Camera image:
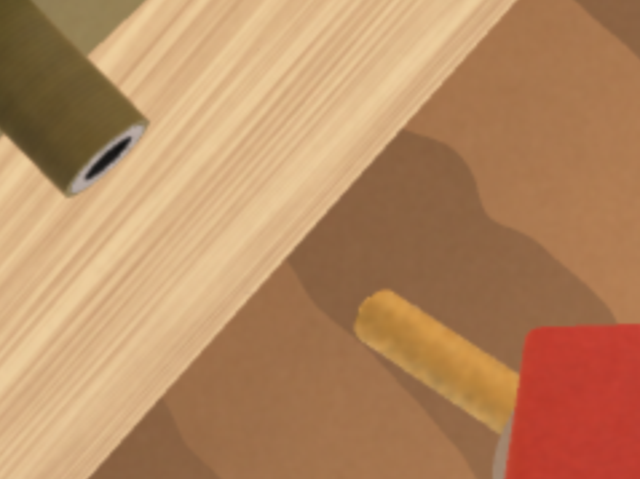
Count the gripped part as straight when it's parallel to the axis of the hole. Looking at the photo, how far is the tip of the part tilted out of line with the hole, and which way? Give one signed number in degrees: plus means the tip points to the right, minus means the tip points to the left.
-9°
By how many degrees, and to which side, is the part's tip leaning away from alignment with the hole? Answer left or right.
9 degrees, left
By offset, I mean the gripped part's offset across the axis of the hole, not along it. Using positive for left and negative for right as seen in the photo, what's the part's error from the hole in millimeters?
-5.5 mm
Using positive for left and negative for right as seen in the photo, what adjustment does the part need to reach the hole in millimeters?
+5.5 mm
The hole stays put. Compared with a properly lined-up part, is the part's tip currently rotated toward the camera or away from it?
The tip is rotated 32° away from the camera.
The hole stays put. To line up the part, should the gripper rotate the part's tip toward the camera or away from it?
Rotate the tip 32° toward the camera.
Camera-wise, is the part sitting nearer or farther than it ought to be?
farther
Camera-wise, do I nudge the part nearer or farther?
nearer
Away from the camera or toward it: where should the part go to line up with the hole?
Toward it
